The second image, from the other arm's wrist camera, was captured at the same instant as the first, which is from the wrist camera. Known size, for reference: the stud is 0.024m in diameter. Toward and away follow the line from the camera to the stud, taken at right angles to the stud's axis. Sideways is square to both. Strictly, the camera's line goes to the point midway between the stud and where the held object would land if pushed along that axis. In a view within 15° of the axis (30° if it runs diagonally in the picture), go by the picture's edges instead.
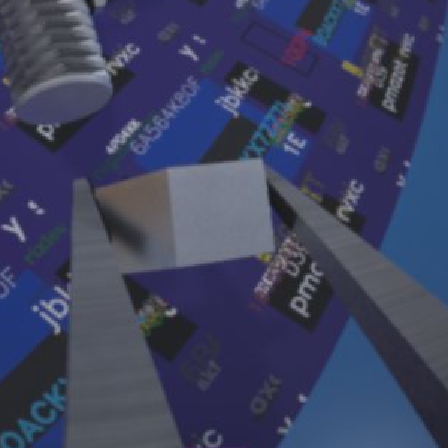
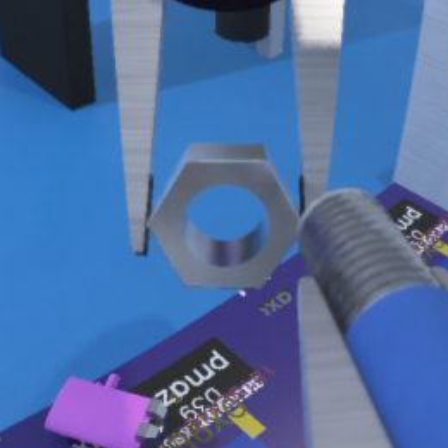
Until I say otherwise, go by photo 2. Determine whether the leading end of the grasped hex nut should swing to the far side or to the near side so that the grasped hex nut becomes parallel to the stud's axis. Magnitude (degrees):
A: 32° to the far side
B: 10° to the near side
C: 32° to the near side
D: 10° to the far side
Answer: D
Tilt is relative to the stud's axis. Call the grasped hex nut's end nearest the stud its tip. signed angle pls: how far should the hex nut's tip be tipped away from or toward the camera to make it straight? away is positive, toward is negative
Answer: +10°
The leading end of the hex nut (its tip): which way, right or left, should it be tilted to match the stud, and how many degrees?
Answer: Right, 4°
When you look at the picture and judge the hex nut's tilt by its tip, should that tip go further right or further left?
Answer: The tip should go further right.
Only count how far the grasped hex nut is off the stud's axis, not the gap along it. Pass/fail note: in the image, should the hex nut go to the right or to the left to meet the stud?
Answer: To the right
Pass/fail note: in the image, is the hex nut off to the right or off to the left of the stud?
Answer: Off to the left
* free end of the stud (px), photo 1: [64, 104]
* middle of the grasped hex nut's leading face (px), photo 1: [184, 181]
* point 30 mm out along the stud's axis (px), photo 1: [95, 231]
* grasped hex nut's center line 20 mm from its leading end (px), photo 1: [193, 263]
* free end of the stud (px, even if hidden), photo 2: [340, 228]
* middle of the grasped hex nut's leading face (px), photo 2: [225, 227]
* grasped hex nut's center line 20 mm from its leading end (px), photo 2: [225, 204]
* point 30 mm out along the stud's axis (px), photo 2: [311, 180]
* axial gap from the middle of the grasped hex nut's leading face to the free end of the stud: 21 mm
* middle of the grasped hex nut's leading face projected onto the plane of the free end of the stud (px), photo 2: [235, 266]
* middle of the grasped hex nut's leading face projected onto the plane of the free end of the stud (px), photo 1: [159, 104]
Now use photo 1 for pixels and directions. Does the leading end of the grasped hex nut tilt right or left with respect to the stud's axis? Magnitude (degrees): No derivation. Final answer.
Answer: right, 10°
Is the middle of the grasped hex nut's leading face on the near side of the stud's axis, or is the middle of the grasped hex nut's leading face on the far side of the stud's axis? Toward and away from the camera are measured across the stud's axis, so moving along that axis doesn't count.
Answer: far side
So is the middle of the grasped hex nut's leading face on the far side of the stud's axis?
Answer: yes
